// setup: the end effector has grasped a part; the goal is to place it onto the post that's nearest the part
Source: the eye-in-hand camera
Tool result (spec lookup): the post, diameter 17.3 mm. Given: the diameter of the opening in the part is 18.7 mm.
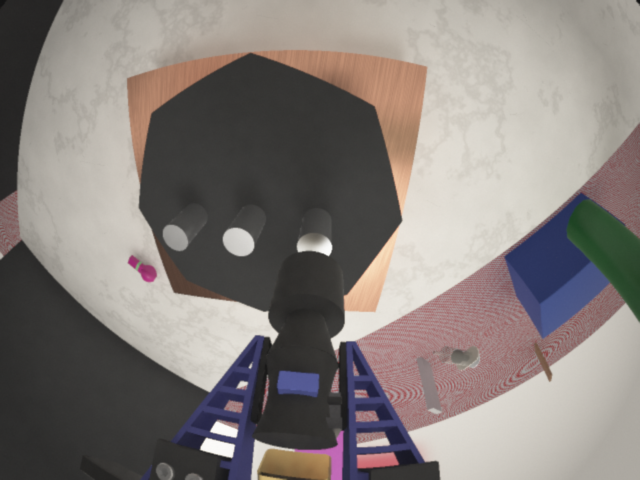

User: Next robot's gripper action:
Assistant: It's lined up and straight, so push it straight on.

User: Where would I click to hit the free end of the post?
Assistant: [314, 247]

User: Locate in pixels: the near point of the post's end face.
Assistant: [315, 232]

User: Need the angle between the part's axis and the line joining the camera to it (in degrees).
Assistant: 40

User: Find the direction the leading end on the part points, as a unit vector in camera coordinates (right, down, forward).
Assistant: [0.03, -0.55, 0.83]

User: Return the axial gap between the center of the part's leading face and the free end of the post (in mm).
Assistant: 22.8

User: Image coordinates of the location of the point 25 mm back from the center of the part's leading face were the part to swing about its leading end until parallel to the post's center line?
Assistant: [306, 322]

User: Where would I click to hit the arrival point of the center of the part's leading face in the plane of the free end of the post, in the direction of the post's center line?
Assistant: [313, 247]
